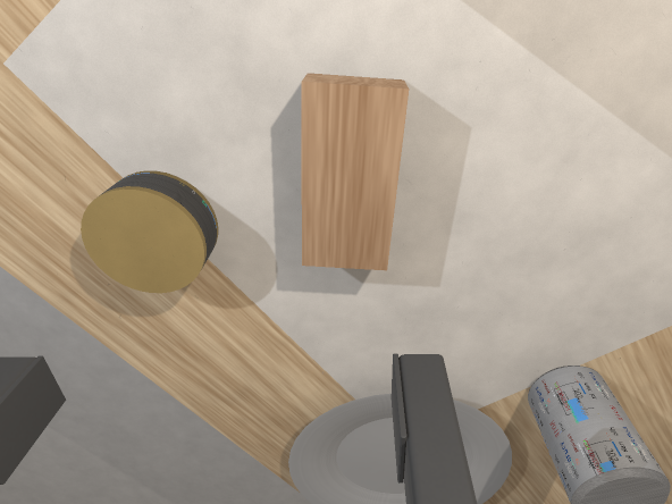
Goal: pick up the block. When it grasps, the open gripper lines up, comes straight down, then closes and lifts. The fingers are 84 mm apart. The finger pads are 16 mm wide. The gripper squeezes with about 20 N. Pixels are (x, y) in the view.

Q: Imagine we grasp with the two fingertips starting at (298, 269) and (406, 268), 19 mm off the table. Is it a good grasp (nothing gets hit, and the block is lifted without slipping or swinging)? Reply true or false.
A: false
